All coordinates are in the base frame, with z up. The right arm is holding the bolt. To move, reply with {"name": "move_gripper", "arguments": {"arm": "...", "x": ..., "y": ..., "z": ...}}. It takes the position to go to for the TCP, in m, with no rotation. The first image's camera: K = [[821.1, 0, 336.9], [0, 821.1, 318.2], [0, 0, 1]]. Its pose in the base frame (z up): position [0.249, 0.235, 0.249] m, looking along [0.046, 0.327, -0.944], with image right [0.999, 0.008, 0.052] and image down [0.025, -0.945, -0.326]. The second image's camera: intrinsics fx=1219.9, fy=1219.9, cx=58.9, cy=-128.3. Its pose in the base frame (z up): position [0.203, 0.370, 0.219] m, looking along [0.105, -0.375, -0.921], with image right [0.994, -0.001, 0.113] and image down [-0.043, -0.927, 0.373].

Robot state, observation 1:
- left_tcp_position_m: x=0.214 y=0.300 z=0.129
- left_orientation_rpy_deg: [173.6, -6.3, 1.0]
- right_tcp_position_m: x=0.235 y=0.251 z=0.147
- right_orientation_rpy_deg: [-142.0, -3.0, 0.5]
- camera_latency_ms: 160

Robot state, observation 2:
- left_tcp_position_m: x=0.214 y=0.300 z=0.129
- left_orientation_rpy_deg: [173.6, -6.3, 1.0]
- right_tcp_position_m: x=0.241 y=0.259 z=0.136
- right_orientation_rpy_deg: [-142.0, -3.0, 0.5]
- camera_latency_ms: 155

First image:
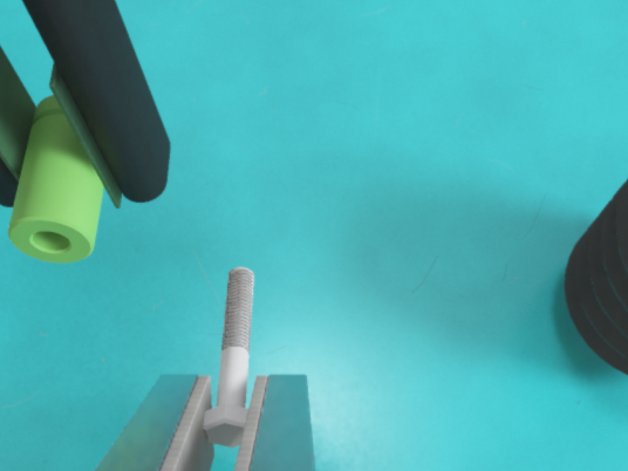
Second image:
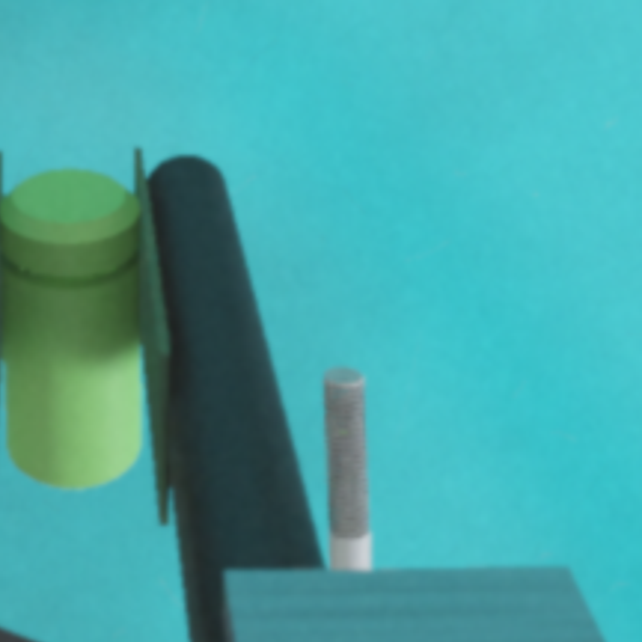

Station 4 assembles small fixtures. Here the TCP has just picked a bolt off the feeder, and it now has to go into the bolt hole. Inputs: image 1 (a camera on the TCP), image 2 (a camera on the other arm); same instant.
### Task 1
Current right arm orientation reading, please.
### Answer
[-142.0, -3.0, 0.5]
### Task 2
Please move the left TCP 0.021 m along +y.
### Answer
{"name": "move_gripper", "arguments": {"arm": "left", "x": 0.214, "y": 0.321, "z": 0.129}}
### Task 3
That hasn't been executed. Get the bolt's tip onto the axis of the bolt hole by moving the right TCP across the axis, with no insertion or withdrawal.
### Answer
{"name": "move_gripper", "arguments": {"arm": "right", "x": 0.214, "y": 0.260, "z": 0.143}}
